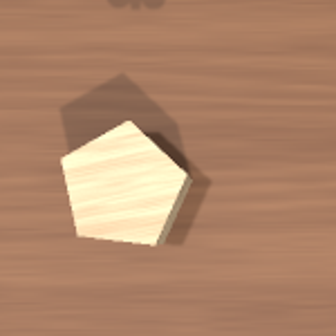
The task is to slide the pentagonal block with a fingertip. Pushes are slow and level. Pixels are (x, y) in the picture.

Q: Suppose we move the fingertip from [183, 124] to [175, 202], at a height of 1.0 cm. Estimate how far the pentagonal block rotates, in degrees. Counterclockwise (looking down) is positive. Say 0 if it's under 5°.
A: -37

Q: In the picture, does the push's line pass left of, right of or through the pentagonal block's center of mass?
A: Right of it

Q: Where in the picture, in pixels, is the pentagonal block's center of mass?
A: [128, 189]
